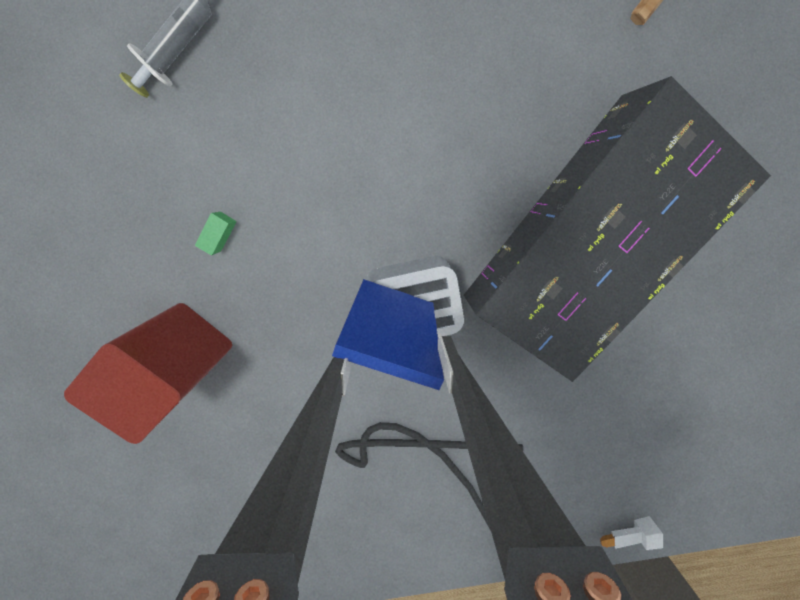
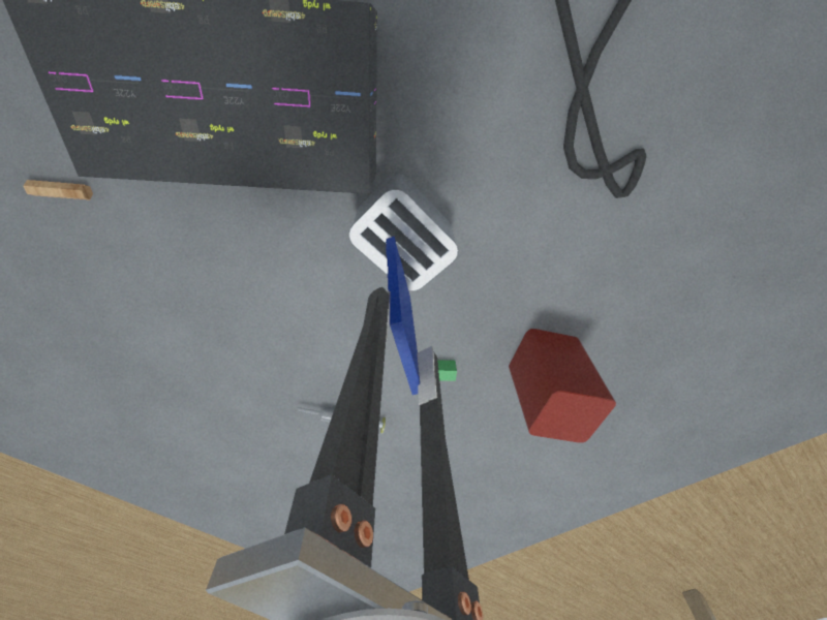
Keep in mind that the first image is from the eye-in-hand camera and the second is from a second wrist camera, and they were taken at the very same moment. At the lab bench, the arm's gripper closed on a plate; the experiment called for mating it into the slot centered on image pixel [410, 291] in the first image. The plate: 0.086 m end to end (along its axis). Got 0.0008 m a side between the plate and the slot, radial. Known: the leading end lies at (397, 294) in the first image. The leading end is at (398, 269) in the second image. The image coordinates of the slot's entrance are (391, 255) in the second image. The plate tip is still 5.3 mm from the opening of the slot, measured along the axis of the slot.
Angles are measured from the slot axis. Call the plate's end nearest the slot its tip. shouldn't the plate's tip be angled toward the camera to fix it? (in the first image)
no
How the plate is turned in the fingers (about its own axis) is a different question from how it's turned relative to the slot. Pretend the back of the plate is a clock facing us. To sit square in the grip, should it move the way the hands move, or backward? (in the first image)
It should move backward, 20°.
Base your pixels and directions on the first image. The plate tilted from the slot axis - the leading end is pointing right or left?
Right
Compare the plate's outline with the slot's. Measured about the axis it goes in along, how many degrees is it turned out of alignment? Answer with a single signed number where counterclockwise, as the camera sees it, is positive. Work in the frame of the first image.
-32 degrees
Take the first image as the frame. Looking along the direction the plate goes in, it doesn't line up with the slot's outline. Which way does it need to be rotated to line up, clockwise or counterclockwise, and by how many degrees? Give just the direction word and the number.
counterclockwise 32
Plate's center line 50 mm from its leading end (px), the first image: (393, 329)
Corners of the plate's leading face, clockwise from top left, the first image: (363, 278), (433, 302), (429, 310), (360, 286)
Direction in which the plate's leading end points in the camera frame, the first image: [0.04, -0.37, 0.93]
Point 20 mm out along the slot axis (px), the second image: (389, 270)
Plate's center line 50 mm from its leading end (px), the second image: (403, 315)
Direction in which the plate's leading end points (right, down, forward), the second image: [-0.07, -0.59, 0.80]
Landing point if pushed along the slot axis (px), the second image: (398, 265)
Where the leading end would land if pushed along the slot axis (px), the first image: (397, 292)
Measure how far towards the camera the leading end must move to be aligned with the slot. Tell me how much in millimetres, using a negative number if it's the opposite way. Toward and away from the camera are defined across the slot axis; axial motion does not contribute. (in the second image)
6
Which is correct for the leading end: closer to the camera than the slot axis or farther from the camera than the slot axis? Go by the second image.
Farther
